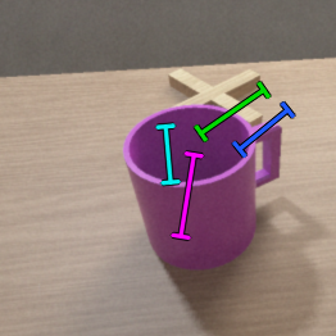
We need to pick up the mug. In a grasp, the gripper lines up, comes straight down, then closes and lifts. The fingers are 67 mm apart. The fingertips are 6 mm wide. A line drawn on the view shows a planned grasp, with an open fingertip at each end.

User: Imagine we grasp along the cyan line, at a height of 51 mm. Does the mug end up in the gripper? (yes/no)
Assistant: yes
